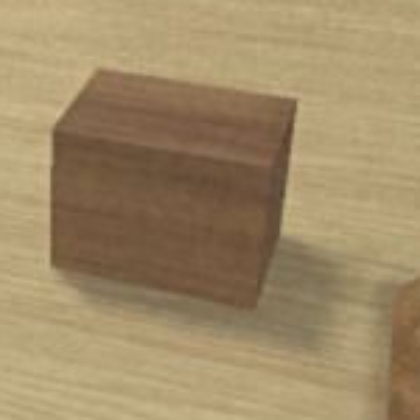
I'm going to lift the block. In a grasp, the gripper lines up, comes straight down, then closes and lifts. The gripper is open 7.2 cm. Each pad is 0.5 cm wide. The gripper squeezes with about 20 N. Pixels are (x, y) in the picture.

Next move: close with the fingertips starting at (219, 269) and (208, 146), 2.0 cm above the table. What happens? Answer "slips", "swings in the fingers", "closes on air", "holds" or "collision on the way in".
holds
